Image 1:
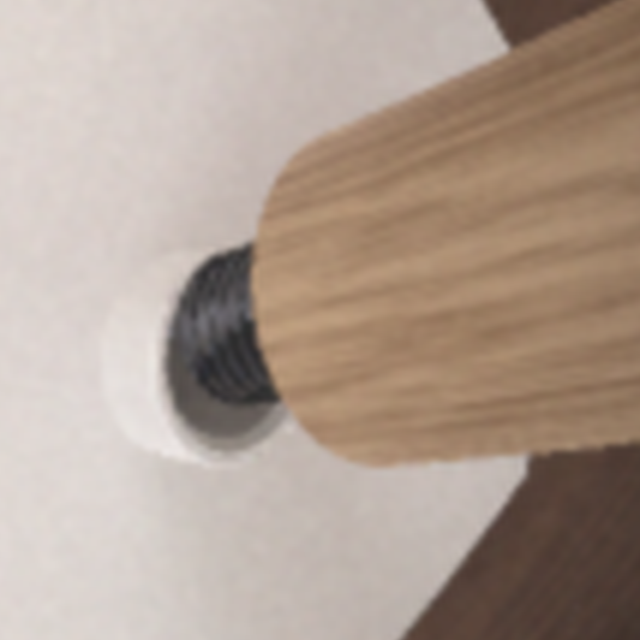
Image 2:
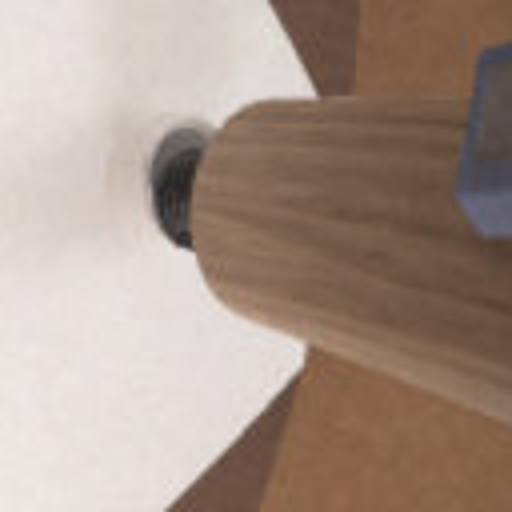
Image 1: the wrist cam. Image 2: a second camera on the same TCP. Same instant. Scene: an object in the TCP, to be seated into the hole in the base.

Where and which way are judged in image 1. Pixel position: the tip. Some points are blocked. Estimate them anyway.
(234, 329)
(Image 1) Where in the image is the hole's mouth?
(236, 358)
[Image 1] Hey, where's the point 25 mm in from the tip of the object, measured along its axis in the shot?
(397, 290)
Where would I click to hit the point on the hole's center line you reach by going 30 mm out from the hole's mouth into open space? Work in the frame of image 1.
(437, 372)
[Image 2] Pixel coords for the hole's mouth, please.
(194, 180)
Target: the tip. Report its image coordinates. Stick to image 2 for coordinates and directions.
(192, 198)
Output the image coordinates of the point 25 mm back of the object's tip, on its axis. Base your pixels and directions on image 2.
(287, 214)
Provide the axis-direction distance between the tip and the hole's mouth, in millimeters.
1
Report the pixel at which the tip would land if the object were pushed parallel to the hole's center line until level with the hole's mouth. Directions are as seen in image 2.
(188, 199)
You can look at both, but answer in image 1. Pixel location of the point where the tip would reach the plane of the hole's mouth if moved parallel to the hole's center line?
(227, 329)
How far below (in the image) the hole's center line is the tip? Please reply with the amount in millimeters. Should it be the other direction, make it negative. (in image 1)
-3
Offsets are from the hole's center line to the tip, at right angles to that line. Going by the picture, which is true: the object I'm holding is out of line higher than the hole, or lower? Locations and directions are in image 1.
higher
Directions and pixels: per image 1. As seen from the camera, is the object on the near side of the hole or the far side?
near
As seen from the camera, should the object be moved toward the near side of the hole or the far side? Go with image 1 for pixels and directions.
far
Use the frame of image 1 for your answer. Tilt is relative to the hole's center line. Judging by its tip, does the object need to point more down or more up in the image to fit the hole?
up
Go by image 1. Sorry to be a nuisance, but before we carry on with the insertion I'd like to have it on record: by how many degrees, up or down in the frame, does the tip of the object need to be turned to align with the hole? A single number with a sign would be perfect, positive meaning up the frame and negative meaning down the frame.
+8.7°
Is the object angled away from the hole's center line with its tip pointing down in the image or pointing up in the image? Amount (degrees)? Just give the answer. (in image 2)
5.4° up
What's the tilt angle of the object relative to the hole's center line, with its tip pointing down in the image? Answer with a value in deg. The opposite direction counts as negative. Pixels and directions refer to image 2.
-5.4
